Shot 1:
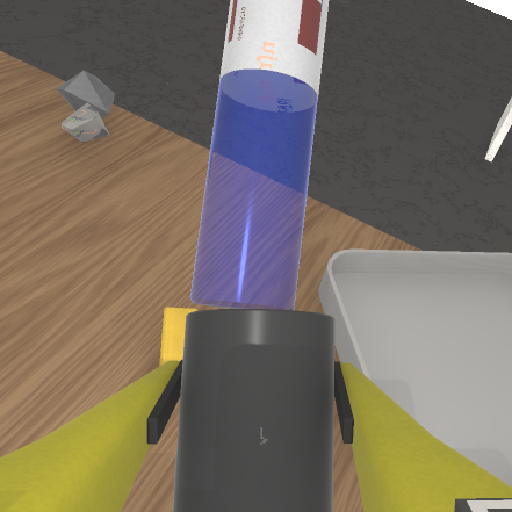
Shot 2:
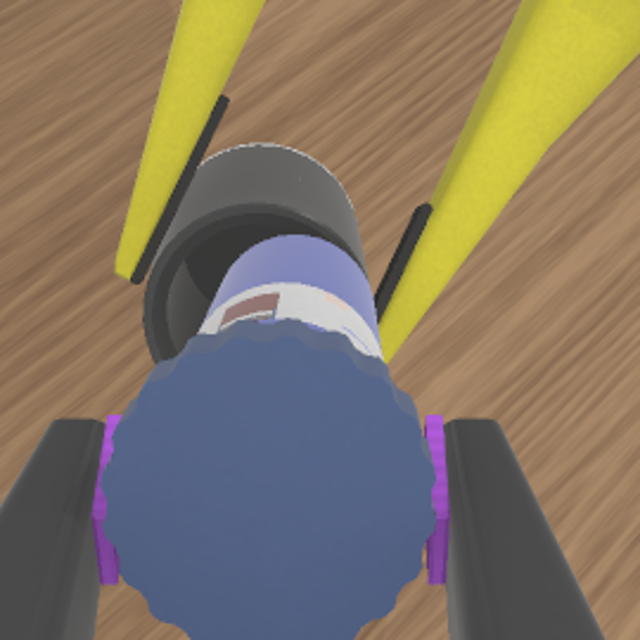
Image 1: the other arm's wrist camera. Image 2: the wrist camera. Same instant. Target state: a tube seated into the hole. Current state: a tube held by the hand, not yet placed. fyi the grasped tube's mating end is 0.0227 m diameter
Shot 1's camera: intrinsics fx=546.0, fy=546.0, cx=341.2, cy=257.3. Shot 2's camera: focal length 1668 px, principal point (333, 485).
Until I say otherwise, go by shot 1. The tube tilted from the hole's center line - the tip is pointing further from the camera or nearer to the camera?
further
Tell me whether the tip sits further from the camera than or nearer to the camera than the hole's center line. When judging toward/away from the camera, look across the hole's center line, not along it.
nearer
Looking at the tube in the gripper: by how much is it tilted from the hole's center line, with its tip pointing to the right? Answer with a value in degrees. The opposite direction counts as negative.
-4
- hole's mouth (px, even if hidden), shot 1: (262, 316)
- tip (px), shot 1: (242, 308)
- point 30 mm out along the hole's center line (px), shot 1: (267, 190)
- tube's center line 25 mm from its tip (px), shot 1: (255, 198)
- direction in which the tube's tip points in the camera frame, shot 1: [-0.10, 0.99, -0.13]
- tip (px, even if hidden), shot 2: (295, 313)
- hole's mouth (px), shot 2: (258, 317)
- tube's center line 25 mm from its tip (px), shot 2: (291, 343)
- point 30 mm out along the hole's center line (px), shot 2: (255, 382)
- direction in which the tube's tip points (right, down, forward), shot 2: [0.00, -0.26, 0.97]
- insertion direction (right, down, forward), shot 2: [-0.03, -0.37, 0.93]
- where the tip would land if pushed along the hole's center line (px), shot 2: (295, 311)
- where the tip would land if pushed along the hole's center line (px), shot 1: (241, 314)
